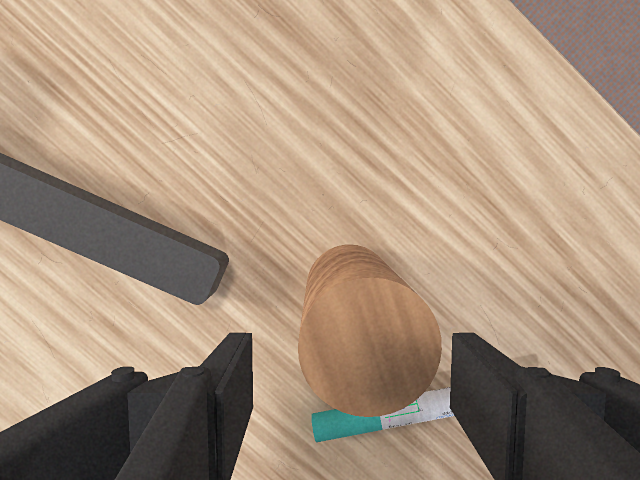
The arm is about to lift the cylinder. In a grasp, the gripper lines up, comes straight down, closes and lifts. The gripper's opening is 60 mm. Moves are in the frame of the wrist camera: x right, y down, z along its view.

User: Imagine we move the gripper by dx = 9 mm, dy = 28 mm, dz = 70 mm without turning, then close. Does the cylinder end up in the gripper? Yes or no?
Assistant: No

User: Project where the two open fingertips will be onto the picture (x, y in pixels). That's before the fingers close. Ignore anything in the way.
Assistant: (295, 382) and (421, 382)
